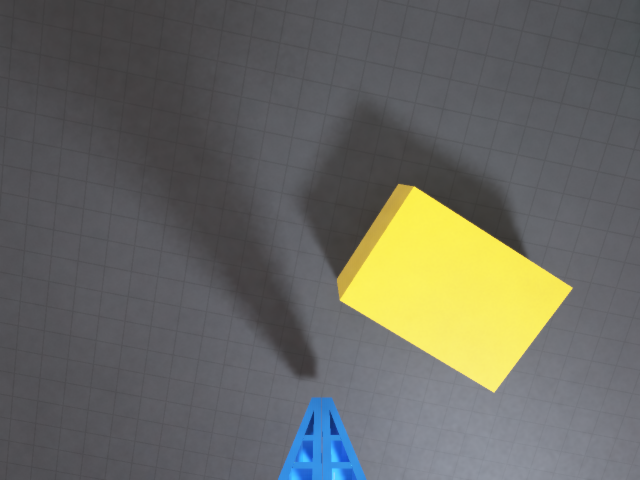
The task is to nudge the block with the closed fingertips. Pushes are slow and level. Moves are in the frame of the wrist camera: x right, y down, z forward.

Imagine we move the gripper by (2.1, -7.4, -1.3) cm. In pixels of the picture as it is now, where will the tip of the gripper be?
(379, 212)

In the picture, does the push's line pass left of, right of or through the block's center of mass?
Left of it

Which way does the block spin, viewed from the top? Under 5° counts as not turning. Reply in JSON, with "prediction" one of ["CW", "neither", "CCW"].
{"prediction": "CW"}
